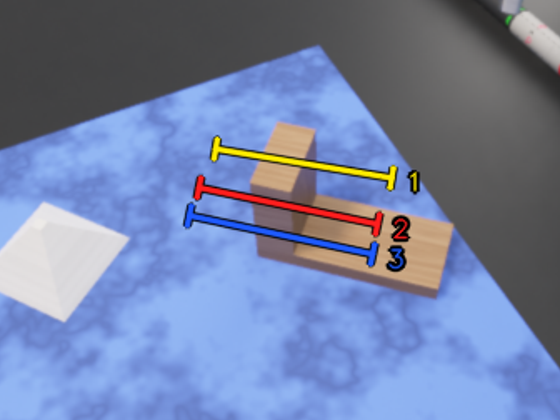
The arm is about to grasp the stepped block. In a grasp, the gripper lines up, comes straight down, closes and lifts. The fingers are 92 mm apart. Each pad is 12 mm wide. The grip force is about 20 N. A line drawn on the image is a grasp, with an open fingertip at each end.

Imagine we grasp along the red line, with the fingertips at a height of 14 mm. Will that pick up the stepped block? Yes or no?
Yes
